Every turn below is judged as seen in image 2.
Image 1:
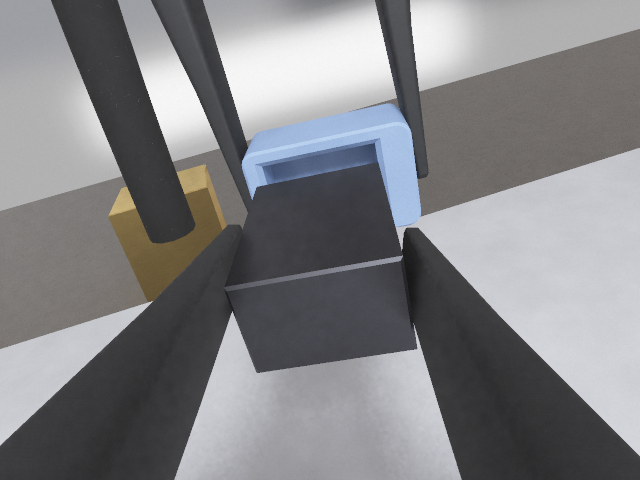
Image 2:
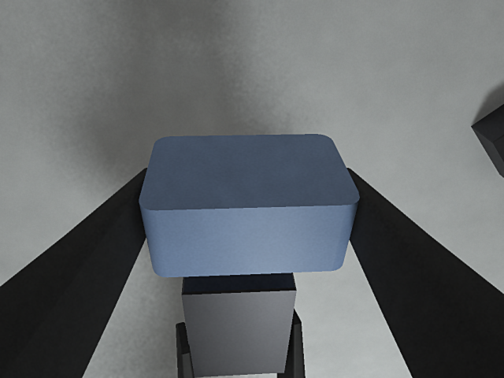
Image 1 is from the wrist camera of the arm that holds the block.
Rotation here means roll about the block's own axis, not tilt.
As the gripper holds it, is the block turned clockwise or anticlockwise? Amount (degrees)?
clockwise, 13°
